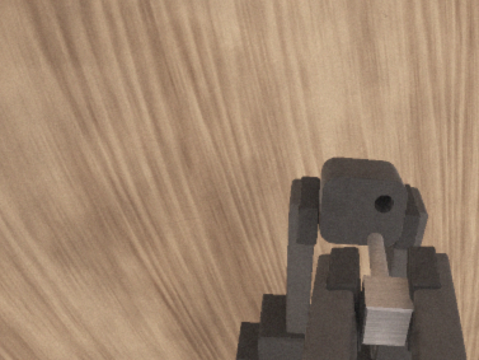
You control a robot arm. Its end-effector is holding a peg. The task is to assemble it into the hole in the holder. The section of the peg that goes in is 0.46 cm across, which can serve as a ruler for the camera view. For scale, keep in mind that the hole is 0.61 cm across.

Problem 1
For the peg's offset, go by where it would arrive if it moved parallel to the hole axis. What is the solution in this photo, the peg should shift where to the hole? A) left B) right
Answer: B

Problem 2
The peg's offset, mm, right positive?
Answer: -5.7 mm

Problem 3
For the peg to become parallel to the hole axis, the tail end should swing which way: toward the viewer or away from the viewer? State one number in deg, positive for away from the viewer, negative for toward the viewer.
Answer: 1

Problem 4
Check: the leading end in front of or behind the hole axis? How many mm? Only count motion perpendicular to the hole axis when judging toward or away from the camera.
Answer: behind, 5.5 mm

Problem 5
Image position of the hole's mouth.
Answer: (384, 204)

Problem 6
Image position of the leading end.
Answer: (374, 239)

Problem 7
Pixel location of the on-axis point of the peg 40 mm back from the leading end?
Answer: (386, 324)

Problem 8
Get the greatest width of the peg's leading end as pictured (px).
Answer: 13 px

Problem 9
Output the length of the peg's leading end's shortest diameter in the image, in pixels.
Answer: 11 px

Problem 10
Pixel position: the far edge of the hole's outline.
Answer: (386, 212)

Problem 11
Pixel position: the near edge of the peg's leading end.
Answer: (373, 233)

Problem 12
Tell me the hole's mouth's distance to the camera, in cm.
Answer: 14.0 cm

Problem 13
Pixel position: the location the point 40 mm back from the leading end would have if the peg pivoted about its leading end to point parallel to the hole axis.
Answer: (396, 323)

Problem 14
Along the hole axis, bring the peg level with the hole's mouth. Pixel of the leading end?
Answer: (371, 224)

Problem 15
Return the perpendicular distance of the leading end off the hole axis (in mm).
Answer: 7.9 mm

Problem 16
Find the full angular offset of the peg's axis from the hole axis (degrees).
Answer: 3°
